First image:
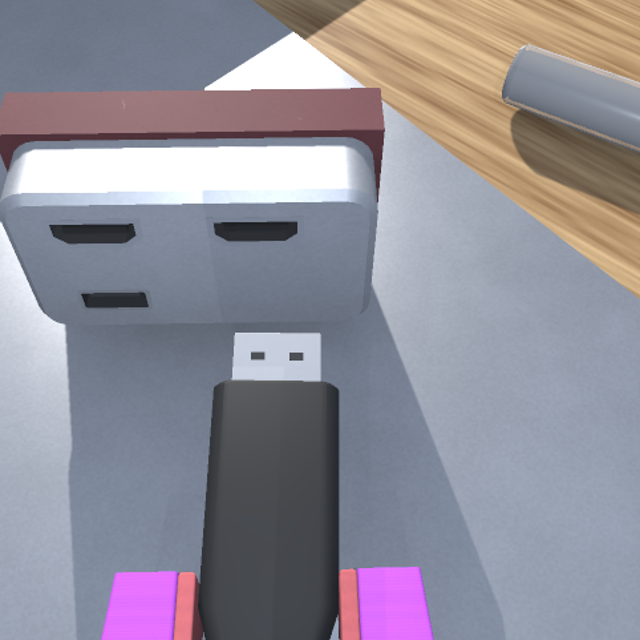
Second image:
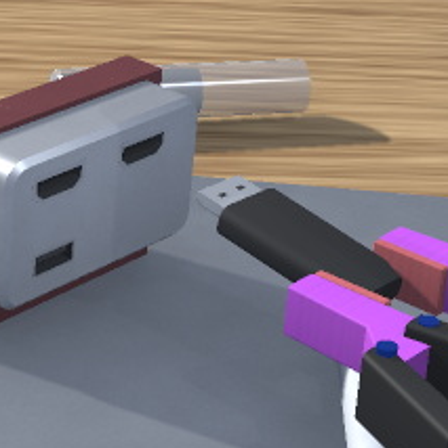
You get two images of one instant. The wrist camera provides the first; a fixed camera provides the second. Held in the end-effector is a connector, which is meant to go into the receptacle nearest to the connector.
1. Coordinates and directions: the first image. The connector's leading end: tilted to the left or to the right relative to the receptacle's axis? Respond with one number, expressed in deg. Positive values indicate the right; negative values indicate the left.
+1
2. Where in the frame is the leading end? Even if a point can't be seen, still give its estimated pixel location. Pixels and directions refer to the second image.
[215, 190]
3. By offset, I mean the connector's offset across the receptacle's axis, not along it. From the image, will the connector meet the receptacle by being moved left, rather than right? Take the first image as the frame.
Yes
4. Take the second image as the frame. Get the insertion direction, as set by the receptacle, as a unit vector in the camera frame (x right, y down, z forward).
[-0.81, -0.28, 0.51]
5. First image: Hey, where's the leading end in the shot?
[278, 338]
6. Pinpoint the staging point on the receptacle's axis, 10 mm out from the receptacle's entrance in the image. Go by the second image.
[175, 163]
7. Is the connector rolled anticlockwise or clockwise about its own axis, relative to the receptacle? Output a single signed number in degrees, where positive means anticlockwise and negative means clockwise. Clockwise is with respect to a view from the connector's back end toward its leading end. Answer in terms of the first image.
0
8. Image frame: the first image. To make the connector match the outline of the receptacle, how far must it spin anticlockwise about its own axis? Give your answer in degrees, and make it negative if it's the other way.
0
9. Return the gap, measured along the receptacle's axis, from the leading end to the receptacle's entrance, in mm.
19.3 mm
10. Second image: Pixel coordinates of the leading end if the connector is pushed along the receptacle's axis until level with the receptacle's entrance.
[151, 164]
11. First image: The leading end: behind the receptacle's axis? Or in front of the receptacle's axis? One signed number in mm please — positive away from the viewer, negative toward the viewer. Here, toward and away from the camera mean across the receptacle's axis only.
+4.6
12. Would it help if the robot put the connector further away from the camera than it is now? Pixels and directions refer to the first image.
No
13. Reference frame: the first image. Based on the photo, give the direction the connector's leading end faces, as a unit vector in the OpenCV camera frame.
[0.02, -0.90, 0.43]
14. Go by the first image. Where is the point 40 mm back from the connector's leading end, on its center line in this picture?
[269, 589]
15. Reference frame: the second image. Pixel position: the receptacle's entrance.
[142, 149]
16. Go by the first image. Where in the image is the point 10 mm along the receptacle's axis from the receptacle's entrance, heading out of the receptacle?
[254, 276]
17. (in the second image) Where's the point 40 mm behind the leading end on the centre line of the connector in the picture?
[348, 277]
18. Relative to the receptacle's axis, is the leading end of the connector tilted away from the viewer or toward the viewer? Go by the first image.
Toward
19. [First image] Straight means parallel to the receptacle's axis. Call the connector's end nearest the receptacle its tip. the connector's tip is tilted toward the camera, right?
yes
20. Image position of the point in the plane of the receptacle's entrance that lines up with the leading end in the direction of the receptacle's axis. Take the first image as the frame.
[278, 249]
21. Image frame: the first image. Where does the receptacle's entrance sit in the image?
[256, 231]
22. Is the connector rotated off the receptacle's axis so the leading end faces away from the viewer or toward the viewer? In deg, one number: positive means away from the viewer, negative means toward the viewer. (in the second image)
-3
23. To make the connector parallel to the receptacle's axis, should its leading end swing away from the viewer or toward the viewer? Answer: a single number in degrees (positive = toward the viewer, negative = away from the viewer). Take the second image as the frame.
-3
